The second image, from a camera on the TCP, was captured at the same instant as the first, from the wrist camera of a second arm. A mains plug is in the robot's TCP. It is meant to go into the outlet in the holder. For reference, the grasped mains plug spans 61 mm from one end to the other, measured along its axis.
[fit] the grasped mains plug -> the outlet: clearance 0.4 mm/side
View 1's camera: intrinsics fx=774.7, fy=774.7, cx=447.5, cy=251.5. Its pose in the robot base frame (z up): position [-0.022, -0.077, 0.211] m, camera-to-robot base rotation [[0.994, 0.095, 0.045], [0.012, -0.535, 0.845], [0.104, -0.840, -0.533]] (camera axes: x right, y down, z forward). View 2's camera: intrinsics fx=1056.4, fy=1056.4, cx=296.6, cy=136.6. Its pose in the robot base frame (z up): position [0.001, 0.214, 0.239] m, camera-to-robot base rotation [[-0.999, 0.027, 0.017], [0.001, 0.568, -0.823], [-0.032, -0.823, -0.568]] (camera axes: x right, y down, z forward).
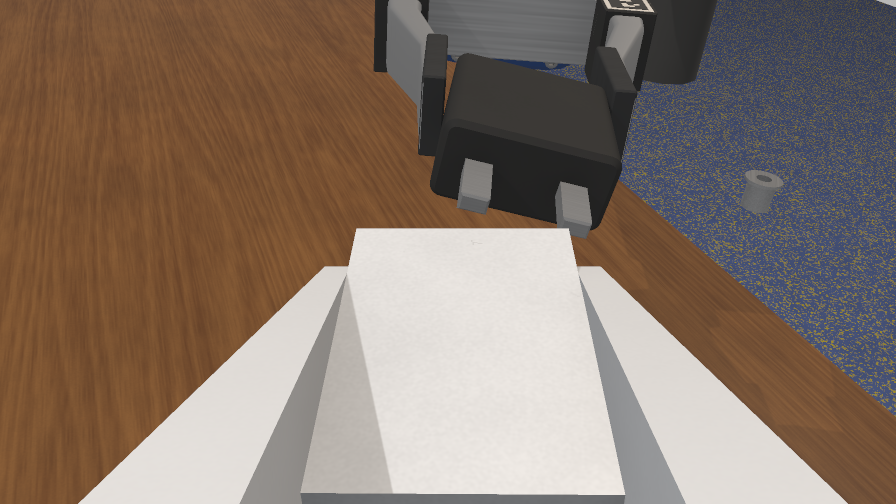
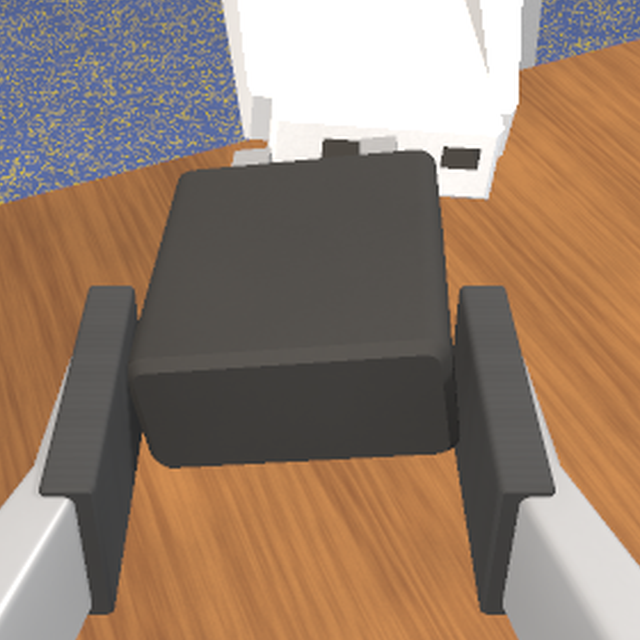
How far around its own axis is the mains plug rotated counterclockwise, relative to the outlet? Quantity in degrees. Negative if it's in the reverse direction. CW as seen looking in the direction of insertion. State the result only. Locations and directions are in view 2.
14
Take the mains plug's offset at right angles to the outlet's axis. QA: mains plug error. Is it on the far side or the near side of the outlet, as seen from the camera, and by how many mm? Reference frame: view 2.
Near side, 7.1 mm
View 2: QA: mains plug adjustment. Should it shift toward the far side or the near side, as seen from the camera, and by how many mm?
Far side, 7.1 mm
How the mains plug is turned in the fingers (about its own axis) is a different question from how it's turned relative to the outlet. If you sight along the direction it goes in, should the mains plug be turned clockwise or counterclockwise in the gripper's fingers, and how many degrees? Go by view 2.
Clockwise, 9 degrees
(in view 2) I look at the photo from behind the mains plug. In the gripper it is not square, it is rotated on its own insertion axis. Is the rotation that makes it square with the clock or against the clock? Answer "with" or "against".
with
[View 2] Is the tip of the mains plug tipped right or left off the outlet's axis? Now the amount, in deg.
right, 4°
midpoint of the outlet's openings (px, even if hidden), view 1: (447, 252)
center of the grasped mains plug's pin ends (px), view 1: (524, 217)
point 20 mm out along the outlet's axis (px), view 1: (448, 203)
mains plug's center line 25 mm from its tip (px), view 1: (524, 161)
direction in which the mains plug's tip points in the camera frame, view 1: [-0.08, 0.56, -0.83]
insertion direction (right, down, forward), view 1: [-0.02, 0.56, -0.83]
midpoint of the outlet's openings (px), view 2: (400, 154)
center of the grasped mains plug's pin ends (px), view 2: (316, 151)
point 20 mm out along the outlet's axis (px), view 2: (410, 221)
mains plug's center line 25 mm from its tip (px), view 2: (308, 240)
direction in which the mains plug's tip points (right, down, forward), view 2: [0.07, -0.54, 0.84]
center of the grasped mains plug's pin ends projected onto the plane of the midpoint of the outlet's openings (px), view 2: (316, 129)
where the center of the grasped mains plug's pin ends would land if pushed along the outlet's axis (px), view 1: (526, 235)
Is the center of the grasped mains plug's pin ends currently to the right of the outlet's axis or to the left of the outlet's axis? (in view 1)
right
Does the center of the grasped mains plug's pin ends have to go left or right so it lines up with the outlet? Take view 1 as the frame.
left
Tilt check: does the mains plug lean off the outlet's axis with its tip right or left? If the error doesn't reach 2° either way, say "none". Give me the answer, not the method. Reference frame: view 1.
left
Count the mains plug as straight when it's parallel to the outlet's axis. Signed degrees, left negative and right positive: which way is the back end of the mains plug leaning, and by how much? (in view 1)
+4°
